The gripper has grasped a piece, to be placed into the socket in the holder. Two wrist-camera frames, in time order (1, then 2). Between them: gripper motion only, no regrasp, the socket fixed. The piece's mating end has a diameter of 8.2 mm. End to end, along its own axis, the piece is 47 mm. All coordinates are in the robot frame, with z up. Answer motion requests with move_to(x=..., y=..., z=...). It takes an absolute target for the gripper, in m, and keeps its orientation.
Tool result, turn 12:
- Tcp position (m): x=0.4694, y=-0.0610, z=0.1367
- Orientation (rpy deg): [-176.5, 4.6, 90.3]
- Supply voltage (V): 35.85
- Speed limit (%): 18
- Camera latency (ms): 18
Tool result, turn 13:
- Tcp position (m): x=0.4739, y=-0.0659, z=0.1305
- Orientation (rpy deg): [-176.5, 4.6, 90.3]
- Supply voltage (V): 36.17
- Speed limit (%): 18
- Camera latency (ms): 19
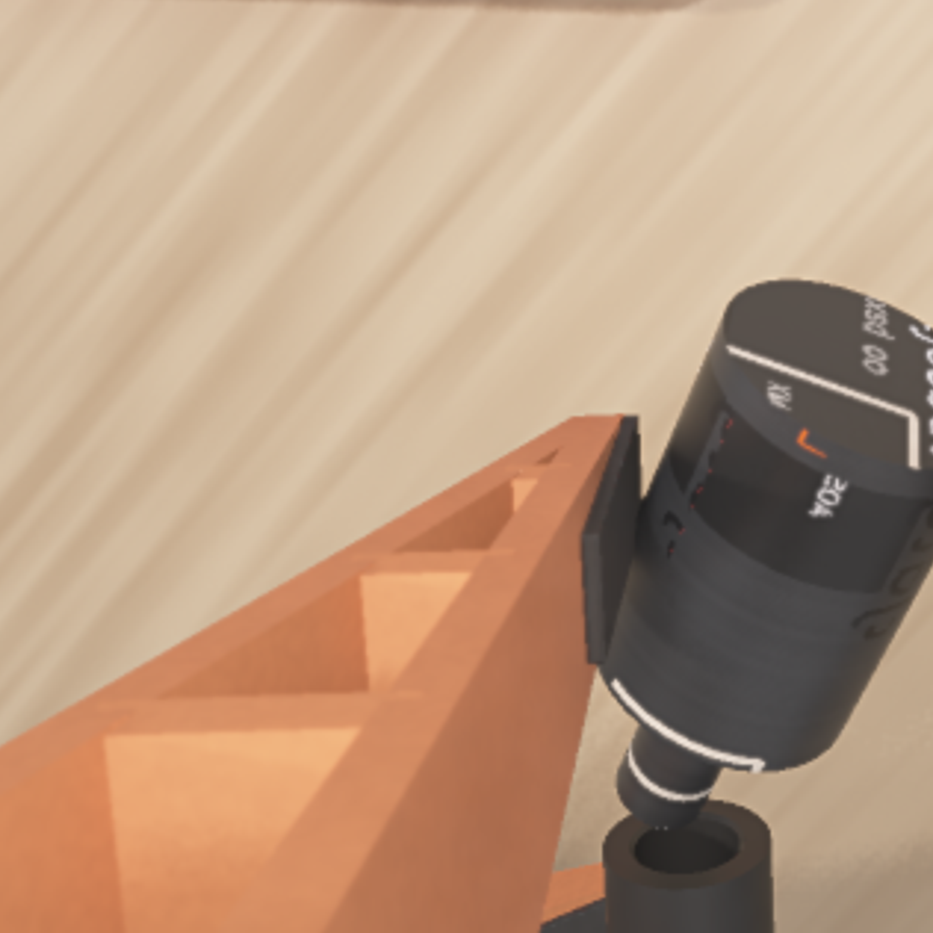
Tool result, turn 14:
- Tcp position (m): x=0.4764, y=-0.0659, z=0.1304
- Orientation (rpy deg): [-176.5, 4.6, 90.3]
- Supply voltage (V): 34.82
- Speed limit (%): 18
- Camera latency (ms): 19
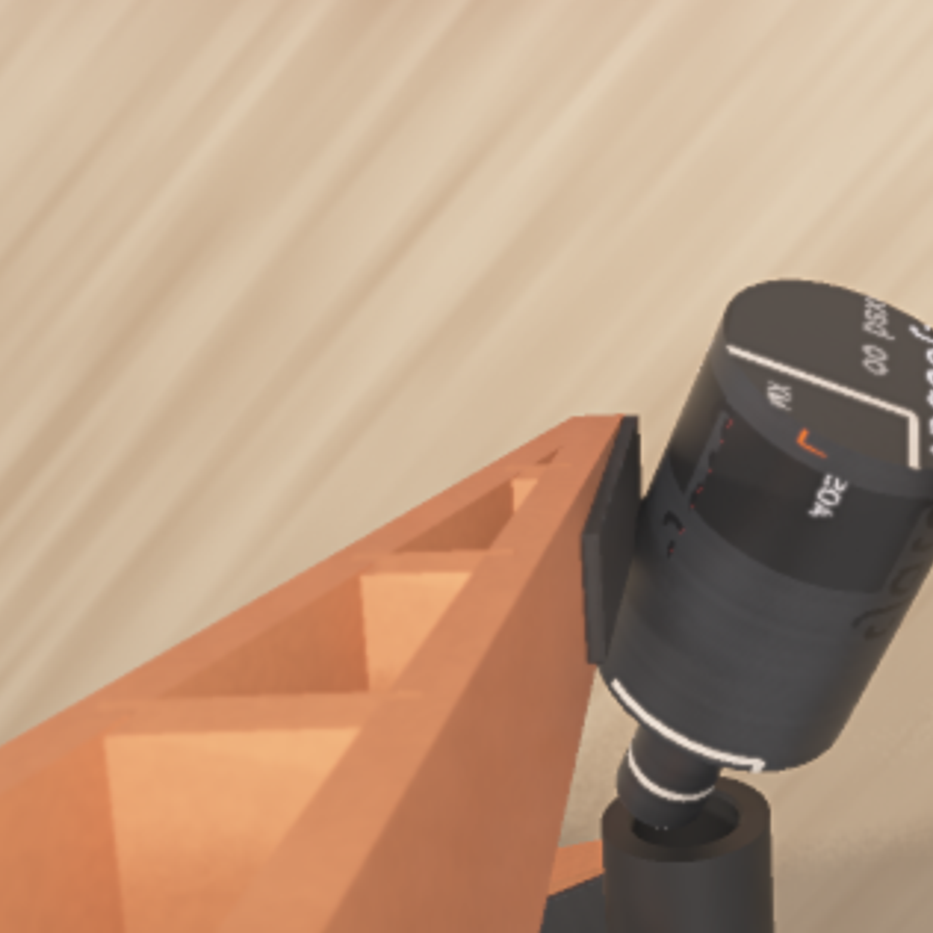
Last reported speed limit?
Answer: 18%
